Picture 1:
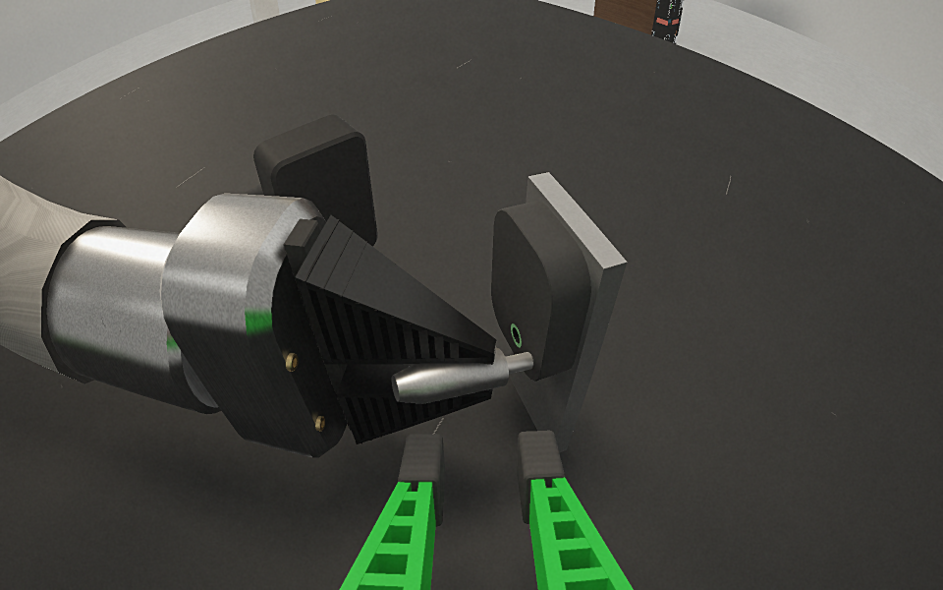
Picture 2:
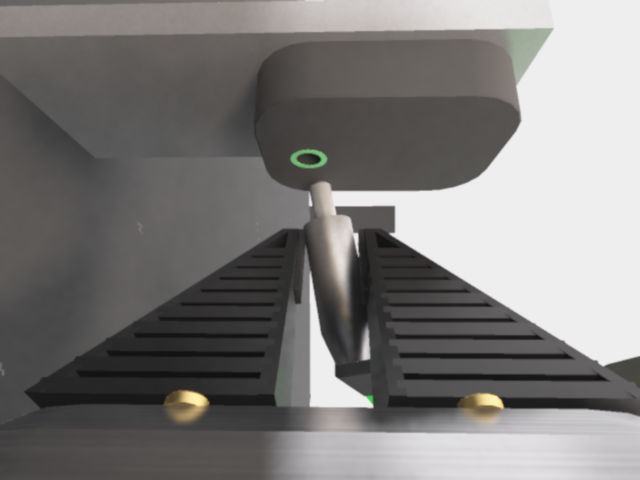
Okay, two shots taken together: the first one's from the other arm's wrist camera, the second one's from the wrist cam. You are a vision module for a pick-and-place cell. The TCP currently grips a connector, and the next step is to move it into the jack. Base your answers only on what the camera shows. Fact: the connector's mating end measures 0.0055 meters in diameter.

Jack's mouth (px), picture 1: [516, 335]
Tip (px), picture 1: [531, 360]
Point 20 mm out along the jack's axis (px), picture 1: [459, 353]
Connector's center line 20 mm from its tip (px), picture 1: [472, 372]
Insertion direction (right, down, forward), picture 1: [0.93, -0.26, 0.25]
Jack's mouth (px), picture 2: [308, 159]
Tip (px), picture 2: [319, 184]
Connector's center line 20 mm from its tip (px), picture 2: [333, 259]
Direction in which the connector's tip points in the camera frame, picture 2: [-0.17, -0.94, 0.31]
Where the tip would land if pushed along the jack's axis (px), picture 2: [319, 182]
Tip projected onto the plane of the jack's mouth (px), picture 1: [532, 359]

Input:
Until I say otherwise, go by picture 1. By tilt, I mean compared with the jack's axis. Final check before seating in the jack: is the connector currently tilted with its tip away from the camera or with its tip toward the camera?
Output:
It is tilted with its tip 8.6° away from the camera.

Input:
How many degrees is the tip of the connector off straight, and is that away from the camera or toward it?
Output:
8.6°, away from the camera

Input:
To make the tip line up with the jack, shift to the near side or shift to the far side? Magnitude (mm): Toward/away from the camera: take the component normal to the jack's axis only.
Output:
8 mm to the far side

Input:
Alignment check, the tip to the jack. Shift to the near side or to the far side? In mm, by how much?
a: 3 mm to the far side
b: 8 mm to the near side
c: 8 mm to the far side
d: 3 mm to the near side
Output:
c

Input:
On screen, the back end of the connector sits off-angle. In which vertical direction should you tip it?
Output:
Down

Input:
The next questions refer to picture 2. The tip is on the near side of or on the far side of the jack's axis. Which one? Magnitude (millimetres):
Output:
12 mm to the far side

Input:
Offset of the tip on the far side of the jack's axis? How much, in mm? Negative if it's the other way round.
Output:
12
